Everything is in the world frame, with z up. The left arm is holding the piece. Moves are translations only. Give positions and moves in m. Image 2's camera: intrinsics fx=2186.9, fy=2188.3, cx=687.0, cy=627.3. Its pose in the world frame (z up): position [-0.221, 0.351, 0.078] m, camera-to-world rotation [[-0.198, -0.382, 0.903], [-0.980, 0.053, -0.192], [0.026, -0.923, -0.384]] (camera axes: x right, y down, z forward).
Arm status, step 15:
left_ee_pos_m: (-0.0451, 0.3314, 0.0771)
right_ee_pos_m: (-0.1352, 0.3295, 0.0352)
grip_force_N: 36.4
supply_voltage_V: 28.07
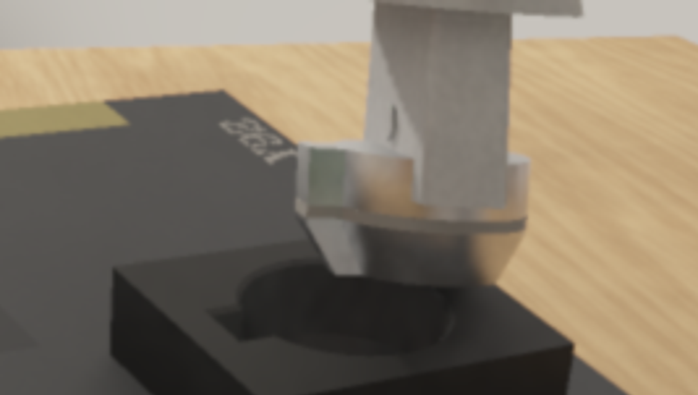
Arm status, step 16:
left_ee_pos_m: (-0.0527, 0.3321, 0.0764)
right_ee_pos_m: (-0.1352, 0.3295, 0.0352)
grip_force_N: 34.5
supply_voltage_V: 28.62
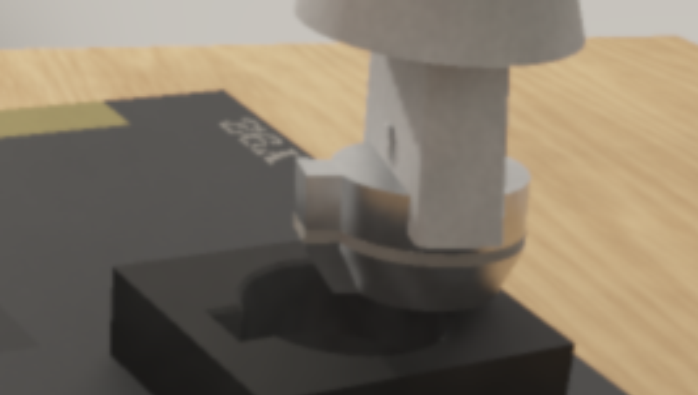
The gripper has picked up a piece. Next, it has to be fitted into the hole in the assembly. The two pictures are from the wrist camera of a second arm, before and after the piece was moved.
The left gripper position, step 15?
(-0.0451, 0.3314, 0.0771)
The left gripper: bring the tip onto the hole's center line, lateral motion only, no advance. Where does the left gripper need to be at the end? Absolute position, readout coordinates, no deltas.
(-0.0558, 0.3383, 0.0765)
